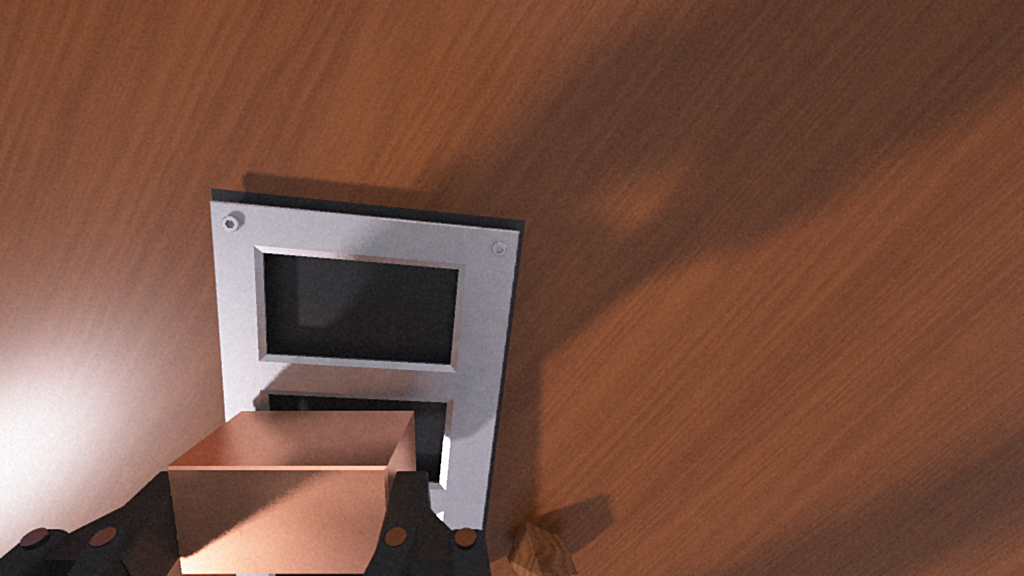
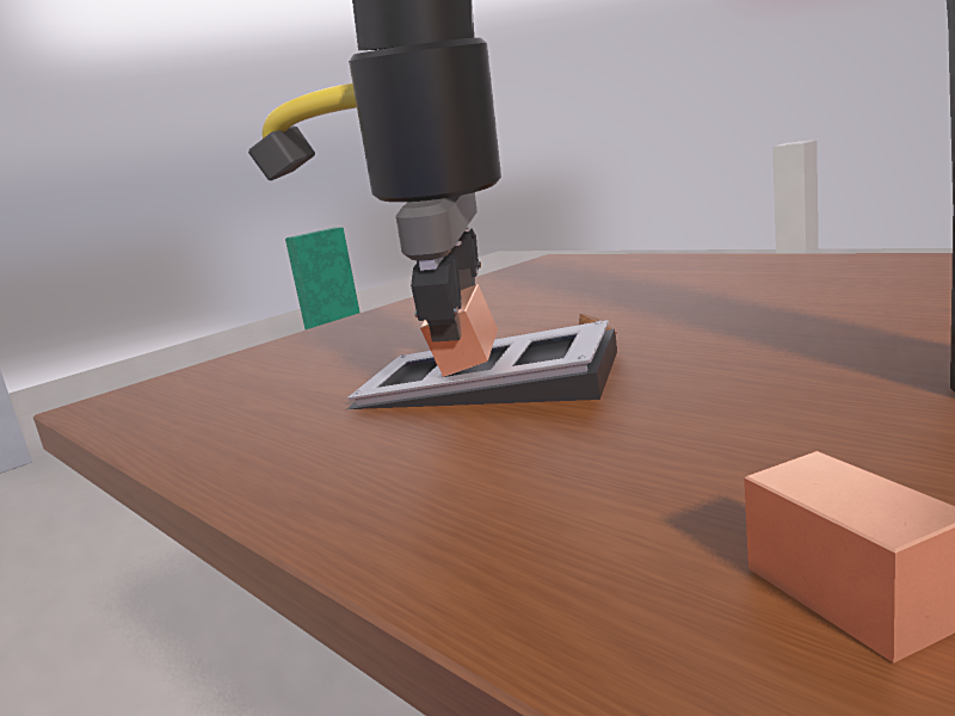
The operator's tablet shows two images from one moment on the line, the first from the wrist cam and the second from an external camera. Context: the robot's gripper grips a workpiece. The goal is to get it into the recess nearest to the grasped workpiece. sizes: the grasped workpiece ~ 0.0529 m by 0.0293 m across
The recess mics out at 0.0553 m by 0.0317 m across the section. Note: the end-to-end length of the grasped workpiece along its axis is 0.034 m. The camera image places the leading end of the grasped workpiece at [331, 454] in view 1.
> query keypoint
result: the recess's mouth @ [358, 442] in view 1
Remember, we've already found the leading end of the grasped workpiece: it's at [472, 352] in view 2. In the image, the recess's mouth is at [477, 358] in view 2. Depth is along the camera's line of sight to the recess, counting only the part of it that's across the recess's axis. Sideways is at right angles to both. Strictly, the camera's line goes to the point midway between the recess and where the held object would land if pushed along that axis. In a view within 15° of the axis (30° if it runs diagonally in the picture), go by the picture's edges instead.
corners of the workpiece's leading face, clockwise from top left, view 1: [244, 412], [412, 412], [415, 495], [253, 495]
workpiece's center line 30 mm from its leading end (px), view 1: [287, 513]
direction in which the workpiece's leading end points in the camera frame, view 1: [0.00, -0.18, 0.98]
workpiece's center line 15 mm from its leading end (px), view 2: [462, 331]
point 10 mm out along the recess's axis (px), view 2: [473, 344]
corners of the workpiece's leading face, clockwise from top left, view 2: [458, 344], [497, 330], [487, 361], [444, 376]
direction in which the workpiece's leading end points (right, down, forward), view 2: [0.40, 0.86, 0.31]
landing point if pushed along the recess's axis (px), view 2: [474, 362]
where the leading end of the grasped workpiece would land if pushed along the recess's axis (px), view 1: [336, 442]
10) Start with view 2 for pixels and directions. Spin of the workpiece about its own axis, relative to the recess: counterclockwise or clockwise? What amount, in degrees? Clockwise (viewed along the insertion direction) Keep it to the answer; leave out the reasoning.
counterclockwise, 6°
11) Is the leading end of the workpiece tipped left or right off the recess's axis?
right
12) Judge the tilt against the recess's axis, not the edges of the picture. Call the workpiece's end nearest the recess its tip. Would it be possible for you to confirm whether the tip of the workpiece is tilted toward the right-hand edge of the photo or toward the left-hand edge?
It is tilted toward the right-hand edge.
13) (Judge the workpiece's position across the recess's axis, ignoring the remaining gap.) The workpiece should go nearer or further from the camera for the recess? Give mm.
Further, 6.6 mm.
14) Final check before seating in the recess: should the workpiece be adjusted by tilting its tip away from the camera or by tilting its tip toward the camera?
It should be adjusted by tilting its tip 4° toward the camera.
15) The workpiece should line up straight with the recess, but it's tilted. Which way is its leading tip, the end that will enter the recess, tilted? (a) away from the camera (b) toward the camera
a
